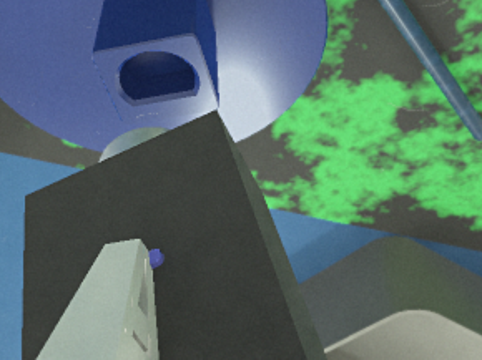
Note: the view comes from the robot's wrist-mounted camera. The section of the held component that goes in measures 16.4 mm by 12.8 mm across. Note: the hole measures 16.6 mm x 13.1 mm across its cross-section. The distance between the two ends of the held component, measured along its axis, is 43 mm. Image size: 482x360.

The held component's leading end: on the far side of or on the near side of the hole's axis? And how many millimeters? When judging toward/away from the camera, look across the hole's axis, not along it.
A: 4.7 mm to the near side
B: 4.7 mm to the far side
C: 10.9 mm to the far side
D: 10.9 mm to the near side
A
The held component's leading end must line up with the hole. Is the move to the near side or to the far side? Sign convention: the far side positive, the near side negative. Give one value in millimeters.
4.7
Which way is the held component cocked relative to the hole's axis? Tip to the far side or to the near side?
far side
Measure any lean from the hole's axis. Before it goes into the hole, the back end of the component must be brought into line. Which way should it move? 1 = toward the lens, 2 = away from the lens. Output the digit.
2
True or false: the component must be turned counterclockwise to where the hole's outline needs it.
False
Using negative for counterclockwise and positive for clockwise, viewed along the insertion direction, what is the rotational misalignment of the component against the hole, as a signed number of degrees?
-6.7°
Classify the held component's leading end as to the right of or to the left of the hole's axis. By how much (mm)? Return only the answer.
1.3 mm left
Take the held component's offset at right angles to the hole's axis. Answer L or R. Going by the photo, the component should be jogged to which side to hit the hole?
R
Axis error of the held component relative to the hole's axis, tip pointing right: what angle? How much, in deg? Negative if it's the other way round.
-13.0
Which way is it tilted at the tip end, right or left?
left
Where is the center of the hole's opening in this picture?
[157, 83]
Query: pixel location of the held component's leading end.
[144, 158]
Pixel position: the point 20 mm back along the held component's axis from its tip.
[165, 267]
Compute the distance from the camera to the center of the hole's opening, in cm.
12.6 cm
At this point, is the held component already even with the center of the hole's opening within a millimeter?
no
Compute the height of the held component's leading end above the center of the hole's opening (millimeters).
23.2
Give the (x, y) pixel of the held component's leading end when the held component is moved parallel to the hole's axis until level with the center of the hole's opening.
[152, 66]
